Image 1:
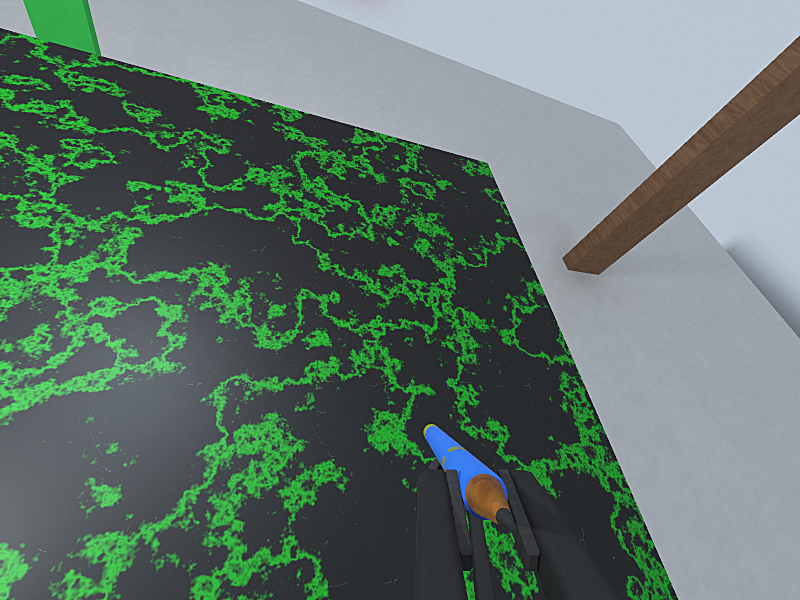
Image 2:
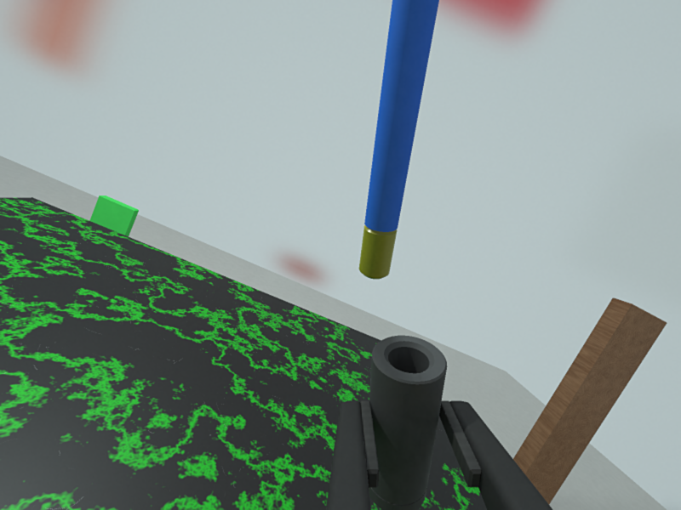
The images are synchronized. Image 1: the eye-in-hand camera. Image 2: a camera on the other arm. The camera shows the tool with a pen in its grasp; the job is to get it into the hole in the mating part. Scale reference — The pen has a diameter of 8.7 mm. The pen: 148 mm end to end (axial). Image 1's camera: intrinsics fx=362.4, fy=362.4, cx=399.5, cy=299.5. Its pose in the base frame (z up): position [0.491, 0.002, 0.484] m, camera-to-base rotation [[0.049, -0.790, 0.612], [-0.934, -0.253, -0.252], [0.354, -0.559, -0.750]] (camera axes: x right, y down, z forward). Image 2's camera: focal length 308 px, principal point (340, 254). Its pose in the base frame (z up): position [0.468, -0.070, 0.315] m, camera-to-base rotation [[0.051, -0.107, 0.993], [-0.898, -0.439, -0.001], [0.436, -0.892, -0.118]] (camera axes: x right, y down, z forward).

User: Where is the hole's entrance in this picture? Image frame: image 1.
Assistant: (446, 472)

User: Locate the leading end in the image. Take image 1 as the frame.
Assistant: (431, 432)

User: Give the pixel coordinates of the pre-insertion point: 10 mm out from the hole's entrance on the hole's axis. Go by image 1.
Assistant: (447, 473)

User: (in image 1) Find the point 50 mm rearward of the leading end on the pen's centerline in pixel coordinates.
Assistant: (441, 443)

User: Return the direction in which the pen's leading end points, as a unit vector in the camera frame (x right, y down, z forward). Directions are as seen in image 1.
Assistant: [0.00, 0.26, 0.97]

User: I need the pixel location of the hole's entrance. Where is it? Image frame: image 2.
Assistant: (408, 356)

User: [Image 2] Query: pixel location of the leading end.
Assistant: (373, 272)

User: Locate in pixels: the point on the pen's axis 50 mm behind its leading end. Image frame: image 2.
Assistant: (405, 67)

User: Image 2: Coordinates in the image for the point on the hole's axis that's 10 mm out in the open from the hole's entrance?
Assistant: (412, 319)

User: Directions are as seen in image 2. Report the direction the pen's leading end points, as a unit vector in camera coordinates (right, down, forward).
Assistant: [-0.08, 0.87, 0.49]

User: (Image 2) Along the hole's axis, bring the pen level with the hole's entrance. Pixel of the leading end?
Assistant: (371, 312)

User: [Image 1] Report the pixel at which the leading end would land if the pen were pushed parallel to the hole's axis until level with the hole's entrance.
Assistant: (431, 434)

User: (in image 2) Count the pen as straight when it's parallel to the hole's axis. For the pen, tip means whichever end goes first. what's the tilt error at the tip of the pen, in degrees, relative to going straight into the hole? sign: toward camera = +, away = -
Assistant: -8°

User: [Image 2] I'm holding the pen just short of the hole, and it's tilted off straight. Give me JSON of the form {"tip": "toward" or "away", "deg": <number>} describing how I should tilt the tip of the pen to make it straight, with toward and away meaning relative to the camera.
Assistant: {"tip": "toward", "deg": 8}

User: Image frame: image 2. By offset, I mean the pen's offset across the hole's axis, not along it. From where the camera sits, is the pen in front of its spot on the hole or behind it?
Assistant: behind

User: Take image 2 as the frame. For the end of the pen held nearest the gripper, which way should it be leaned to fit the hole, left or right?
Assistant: left

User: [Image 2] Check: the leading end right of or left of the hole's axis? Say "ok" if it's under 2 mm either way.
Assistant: left

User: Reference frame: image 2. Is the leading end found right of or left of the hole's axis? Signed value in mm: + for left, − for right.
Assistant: +11

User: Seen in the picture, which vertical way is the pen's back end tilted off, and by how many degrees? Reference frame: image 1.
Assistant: Down, 9°
